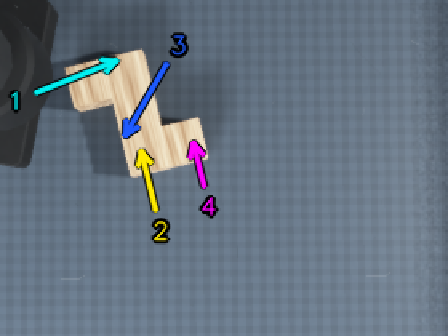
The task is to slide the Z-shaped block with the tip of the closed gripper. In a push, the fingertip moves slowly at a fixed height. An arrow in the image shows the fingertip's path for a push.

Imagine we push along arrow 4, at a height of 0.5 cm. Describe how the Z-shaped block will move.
It slides, and turns counterclockwise by about 20° (seen from above).
